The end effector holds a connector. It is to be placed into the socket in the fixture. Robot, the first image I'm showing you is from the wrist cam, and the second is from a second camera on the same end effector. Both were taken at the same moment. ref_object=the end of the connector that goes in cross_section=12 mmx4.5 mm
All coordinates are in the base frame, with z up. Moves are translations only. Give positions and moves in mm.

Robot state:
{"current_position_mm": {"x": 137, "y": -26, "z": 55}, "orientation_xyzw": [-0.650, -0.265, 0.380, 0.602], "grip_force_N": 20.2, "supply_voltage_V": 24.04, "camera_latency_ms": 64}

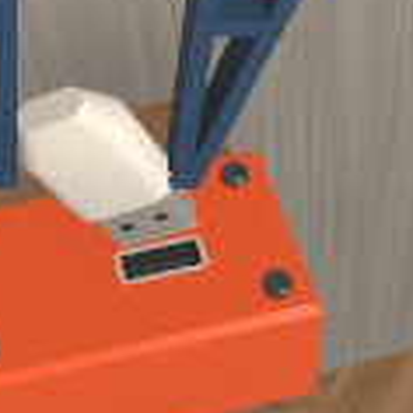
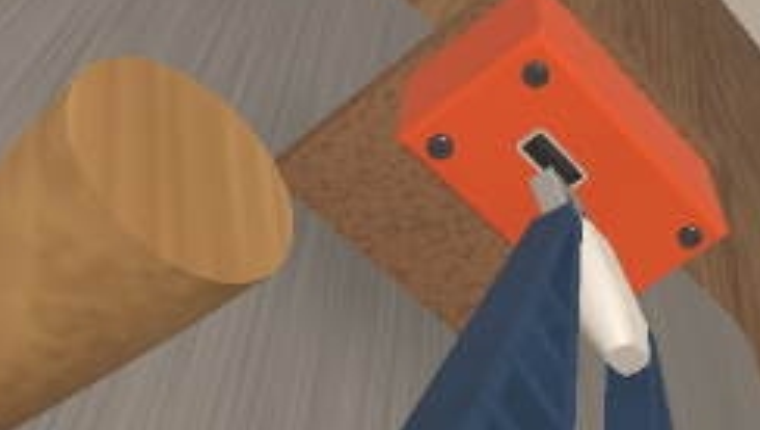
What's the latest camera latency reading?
64 ms
